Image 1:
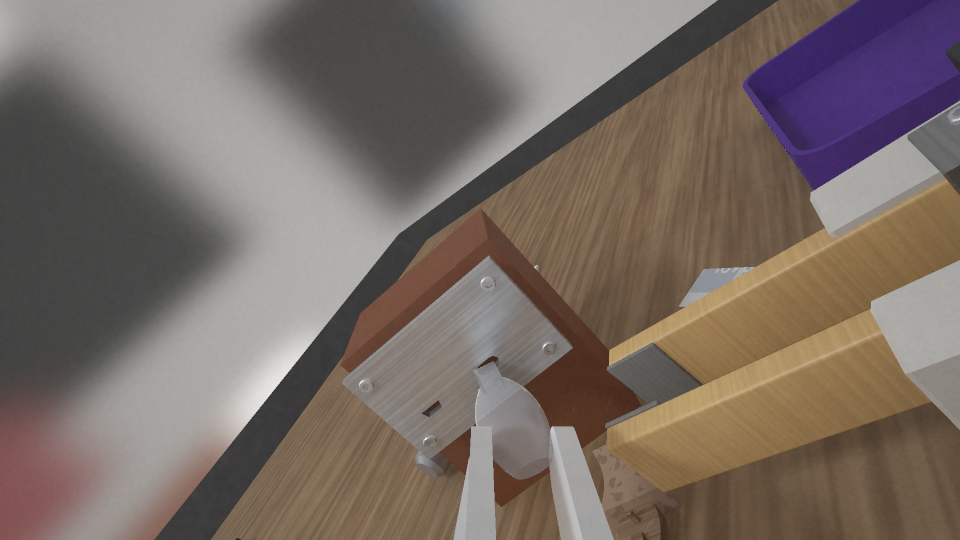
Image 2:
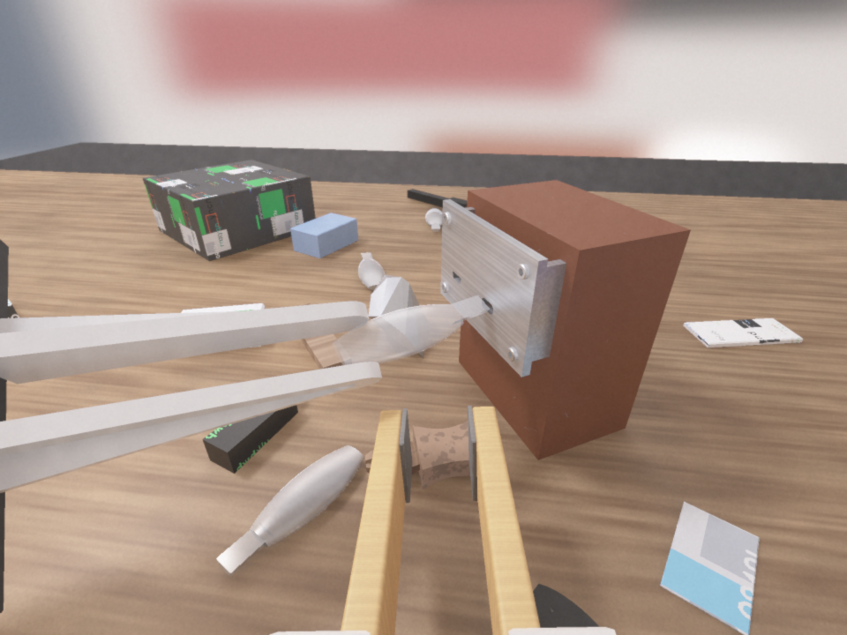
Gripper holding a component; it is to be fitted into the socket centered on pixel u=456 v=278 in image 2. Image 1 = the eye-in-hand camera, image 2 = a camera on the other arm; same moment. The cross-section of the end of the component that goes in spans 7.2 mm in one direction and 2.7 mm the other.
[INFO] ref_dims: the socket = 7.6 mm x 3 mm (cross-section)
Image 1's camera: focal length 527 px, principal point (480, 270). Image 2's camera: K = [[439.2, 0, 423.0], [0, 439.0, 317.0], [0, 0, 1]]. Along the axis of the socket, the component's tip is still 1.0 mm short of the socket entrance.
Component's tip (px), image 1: (484, 369)
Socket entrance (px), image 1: (432, 409)
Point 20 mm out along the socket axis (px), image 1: (430, 449)
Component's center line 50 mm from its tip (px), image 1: (527, 457)
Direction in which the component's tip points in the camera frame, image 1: [-0.19, -0.22, 0.96]
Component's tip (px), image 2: (483, 304)
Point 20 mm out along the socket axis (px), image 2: (409, 287)
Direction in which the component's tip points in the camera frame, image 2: [0.84, -0.29, 0.46]
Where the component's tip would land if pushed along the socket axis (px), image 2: (485, 303)
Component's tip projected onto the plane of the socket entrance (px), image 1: (484, 367)
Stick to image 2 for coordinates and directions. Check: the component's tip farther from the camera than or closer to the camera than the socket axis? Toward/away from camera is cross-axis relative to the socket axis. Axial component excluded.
Closer
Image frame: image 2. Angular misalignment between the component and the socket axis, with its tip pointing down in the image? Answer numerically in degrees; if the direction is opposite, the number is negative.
-5.5
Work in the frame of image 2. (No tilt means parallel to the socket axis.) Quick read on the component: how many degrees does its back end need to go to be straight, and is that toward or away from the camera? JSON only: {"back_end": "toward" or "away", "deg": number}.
{"back_end": "away", "deg": 8.5}
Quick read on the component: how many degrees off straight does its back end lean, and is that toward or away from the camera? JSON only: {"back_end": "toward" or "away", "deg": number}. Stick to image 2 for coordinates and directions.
{"back_end": "toward", "deg": 8.5}
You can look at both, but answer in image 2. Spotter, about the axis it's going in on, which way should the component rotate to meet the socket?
Counterclockwise
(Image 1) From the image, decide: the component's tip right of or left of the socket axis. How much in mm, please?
Right, 17 mm
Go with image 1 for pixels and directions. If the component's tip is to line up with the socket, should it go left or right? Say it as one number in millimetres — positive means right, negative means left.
-17
